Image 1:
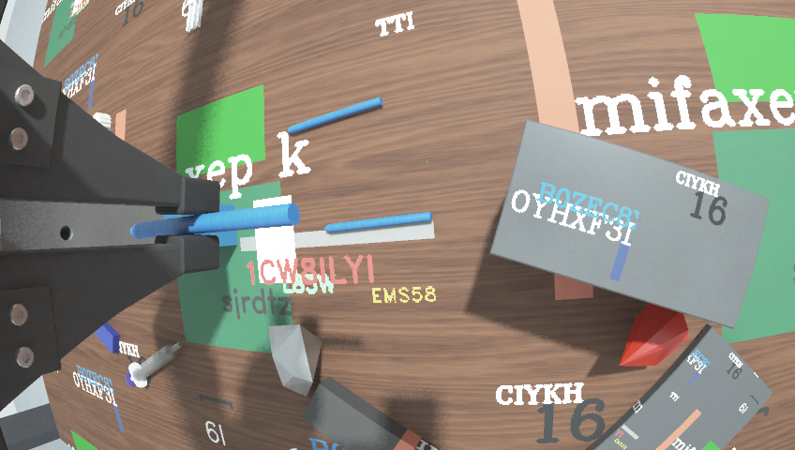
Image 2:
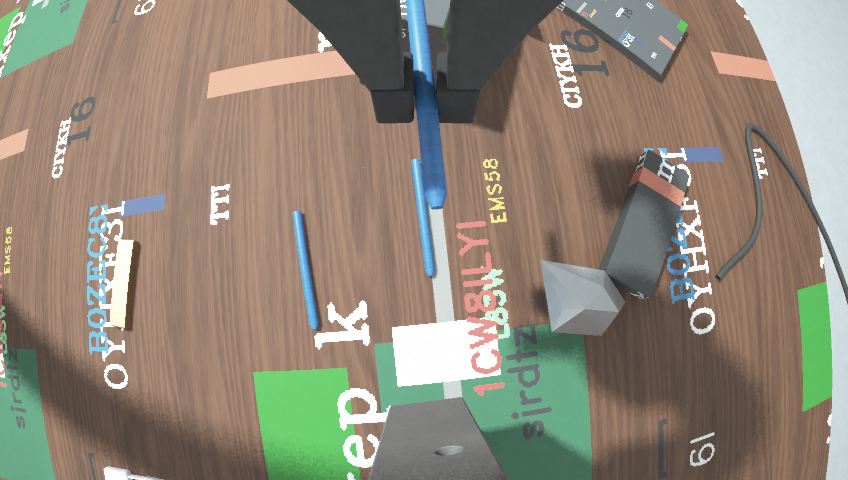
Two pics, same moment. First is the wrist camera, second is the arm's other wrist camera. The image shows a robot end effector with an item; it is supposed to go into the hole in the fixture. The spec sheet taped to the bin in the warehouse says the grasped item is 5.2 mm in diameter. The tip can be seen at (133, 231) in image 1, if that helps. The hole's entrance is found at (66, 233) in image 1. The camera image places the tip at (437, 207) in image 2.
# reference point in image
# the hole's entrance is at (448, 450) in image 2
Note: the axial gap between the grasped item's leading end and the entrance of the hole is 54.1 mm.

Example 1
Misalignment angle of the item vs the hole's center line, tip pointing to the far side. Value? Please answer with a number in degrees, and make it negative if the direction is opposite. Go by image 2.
-1.4

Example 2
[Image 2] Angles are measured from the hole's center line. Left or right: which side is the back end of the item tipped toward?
Right

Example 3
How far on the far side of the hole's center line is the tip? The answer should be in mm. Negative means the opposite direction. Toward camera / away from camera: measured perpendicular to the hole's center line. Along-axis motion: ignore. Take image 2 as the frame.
3.2

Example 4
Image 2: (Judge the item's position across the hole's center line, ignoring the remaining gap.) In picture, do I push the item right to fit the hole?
No

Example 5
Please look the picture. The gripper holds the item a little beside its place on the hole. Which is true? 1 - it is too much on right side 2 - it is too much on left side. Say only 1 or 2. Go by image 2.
1
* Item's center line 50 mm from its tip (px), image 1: (240, 219)
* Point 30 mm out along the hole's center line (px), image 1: (94, 225)
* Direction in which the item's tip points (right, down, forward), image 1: [-0.95, 0.07, 0.32]
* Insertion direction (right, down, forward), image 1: [-0.94, 0.11, 0.34]
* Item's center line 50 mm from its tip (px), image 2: (418, 33)
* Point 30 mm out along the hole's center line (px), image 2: (431, 316)
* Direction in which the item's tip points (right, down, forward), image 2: [0.09, 0.98, -0.19]
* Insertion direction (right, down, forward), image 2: [0.13, 0.98, -0.17]
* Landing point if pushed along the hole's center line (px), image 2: (468, 443)
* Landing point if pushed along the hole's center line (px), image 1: (72, 243)
